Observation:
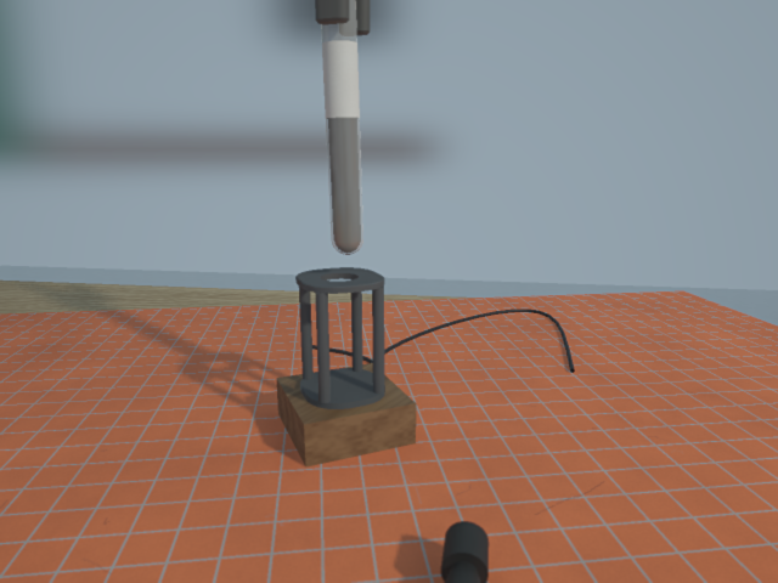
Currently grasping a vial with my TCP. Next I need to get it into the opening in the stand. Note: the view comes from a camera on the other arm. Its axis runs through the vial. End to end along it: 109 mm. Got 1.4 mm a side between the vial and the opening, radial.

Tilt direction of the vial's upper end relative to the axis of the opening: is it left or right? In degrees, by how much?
left, 1 degree

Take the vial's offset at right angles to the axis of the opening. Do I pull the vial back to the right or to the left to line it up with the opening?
left

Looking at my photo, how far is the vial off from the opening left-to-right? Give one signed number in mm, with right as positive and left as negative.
+3.8 mm

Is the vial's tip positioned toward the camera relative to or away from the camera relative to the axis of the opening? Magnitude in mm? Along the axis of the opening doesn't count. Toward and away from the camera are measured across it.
Unclear from this view: somewhere between 7.0 mm toward and 3.0 mm away. I'd look again from closer, or from another side.
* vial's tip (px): (348, 254)
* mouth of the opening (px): (339, 277)
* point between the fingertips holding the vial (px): (344, 29)
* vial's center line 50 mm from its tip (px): (343, 129)
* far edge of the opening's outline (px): (339, 273)
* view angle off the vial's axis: 80 degrees
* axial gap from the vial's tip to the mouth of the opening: 9.4 mm
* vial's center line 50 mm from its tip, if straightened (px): (345, 129)
